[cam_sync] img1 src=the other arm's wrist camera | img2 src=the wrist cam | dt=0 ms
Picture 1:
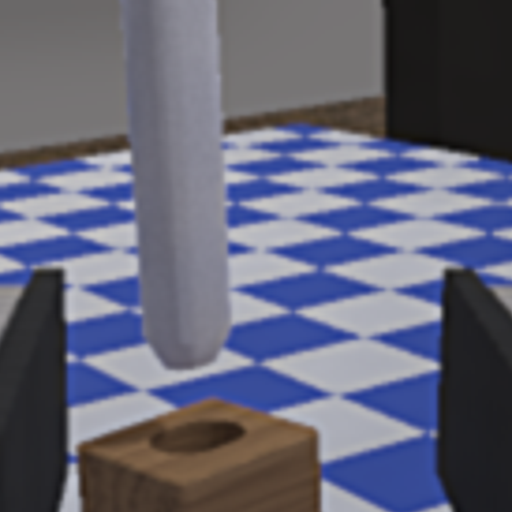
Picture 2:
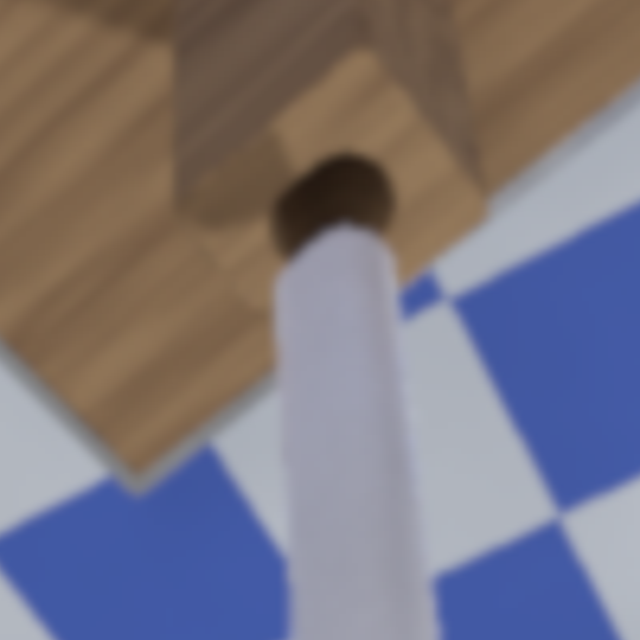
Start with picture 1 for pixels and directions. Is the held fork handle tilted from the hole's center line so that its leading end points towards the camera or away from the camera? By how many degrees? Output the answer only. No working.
away, 1 degree

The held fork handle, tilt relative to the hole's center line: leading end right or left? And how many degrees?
0 degrees

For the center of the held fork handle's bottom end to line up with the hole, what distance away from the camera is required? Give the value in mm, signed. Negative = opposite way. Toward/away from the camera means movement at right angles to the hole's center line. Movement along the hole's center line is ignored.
-0.4

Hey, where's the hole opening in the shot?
(197, 436)

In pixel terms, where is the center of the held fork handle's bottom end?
(189, 362)

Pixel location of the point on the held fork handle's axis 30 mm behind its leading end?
(175, 115)

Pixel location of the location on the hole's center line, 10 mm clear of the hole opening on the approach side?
(192, 358)

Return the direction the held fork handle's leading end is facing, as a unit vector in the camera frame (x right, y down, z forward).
[0.05, 0.95, 0.30]

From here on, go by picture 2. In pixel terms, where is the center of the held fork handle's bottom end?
(332, 261)

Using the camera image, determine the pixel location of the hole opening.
(332, 214)

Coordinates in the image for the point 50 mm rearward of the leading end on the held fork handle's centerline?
(361, 598)

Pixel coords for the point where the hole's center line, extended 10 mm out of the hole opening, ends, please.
(336, 268)

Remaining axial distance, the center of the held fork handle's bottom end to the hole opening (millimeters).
9.5 mm

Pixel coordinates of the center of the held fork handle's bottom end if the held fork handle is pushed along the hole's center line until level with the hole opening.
(327, 210)

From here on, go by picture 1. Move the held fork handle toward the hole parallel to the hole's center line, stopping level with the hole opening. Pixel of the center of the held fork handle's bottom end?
(193, 435)
